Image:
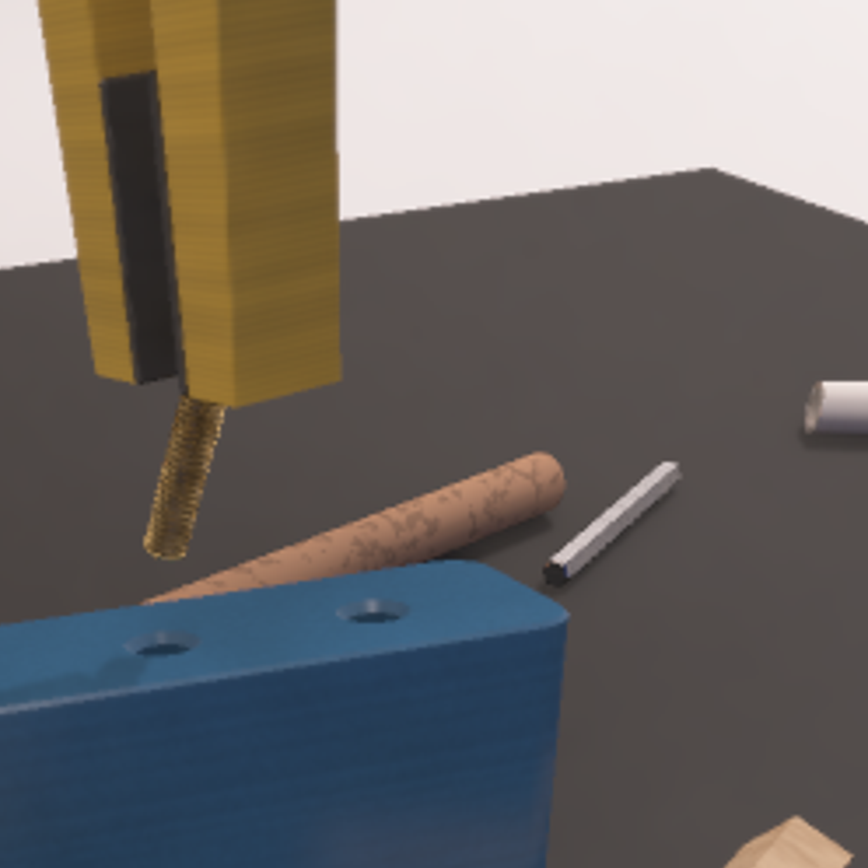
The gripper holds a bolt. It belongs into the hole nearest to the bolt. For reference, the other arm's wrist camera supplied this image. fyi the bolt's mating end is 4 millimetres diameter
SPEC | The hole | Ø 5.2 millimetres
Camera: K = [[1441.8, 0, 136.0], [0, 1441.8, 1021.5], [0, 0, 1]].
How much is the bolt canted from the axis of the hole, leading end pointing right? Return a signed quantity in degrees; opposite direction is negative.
-17

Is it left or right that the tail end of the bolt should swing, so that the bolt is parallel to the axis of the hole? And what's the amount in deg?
left, 17°

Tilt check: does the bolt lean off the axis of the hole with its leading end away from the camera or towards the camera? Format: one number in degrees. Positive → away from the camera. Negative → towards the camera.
14

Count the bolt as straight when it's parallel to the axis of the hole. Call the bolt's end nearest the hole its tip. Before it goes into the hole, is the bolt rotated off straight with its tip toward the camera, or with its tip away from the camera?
It's rotated with its tip away from the camera.
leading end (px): (164, 550)
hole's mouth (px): (162, 643)
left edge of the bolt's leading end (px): (142, 545)
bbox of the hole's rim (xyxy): [134, 634, 190, 652]
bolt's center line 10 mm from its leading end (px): (192, 443)
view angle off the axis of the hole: 72°
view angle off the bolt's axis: 63°
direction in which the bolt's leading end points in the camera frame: [-0.22, 0.67, 0.71]
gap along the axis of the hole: 0.0084 m
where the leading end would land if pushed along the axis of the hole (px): (169, 641)
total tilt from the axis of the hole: 22°
